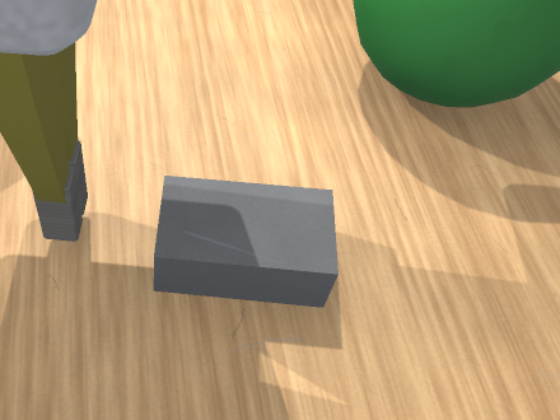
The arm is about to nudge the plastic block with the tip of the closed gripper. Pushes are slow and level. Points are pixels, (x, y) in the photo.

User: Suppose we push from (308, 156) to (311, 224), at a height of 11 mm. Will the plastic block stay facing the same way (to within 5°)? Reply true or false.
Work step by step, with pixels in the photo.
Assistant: In the photo, it goes mostly down.
The center of mass is at (242, 240).
The push's line passes right of the center of mass.
Pushing down, right of the center of mass, turns it clockwise.
Answer: false
